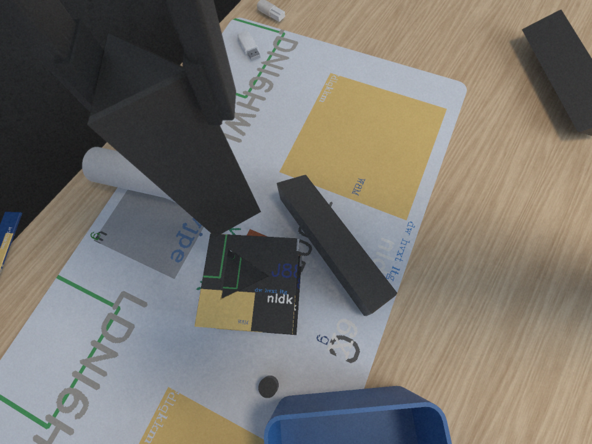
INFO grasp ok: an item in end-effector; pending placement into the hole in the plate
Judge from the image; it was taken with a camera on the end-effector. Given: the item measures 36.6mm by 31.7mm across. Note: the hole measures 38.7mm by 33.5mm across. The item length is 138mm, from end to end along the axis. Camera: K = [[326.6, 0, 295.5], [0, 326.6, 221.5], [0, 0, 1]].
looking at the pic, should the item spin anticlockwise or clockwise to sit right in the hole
clockwise

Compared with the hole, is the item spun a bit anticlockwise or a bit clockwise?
anticlockwise

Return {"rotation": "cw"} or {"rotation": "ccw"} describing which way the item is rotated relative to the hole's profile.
{"rotation": "ccw"}

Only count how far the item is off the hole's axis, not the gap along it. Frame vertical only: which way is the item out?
Toward the top

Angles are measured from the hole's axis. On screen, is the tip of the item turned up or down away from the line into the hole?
up

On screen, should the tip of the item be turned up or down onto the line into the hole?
down
